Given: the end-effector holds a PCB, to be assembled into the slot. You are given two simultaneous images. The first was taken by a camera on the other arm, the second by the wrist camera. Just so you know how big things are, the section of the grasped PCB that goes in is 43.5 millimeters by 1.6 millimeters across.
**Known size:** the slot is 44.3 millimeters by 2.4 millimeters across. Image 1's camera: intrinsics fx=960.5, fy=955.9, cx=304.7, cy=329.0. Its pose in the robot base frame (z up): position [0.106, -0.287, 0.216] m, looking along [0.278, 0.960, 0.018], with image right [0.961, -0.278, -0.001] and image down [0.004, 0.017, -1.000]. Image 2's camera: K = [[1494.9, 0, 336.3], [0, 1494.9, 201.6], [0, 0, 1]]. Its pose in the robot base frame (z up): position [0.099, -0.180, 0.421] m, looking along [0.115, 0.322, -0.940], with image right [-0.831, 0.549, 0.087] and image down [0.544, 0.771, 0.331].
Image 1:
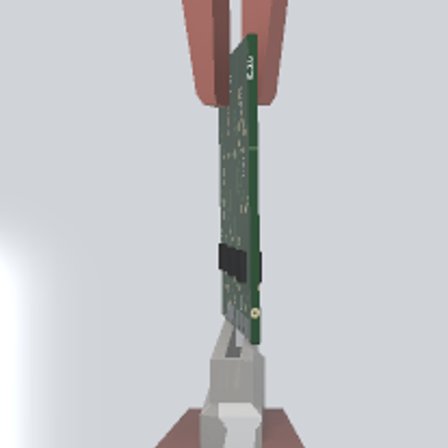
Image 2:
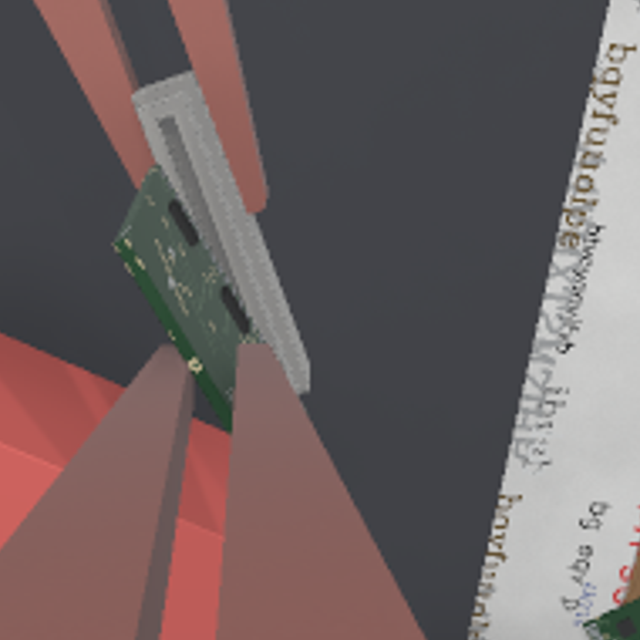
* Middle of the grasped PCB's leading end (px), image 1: (239, 327)
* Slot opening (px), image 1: (237, 335)
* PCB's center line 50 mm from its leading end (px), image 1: (235, 57)
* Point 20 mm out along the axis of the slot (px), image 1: (238, 227)
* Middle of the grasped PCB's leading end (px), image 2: (230, 292)
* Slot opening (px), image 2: (219, 259)
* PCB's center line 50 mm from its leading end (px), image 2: (219, 403)
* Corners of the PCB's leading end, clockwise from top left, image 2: (150, 169), (160, 163), (307, 412), (298, 417)
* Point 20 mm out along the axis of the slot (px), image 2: (210, 292)
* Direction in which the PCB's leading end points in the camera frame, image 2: [-0.04, -0.19, 0.98]
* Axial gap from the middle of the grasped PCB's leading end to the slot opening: 0.7 mm
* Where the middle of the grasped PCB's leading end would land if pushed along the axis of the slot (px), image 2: (230, 291)
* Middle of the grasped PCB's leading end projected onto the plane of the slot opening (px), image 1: (239, 331)
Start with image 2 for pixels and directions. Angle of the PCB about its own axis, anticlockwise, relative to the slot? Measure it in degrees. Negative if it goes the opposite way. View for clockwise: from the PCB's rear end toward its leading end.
+9.6
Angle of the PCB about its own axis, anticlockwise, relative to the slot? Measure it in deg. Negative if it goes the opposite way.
+9.6
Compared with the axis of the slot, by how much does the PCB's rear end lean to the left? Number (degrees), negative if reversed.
-1.4
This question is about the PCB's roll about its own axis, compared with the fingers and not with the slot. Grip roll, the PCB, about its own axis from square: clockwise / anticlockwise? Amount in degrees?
Anticlockwise, 29.0°
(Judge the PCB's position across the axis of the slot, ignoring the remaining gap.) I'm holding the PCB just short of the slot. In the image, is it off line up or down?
down
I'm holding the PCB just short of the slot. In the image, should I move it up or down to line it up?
up
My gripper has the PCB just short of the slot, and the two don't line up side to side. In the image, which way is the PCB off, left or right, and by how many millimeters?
Right, 1.6 mm
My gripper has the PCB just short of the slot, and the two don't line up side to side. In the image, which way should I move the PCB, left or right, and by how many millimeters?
Left, 1.6 mm
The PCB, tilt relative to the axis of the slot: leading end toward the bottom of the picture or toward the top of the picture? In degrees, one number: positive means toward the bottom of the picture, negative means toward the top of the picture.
-0.6
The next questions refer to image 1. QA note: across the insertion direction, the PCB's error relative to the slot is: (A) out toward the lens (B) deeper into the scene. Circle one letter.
B
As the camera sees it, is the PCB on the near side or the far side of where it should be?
the far side
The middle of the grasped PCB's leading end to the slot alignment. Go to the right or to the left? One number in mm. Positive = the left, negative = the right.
+0.3
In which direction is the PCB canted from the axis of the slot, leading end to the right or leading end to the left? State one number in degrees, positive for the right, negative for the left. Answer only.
+1.1
